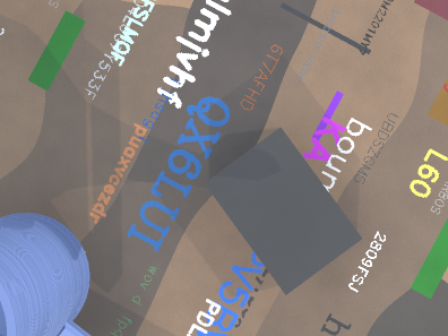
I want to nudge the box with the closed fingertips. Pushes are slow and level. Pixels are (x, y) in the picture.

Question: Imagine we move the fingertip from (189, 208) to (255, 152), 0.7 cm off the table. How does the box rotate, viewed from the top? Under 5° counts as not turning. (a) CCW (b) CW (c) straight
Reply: b
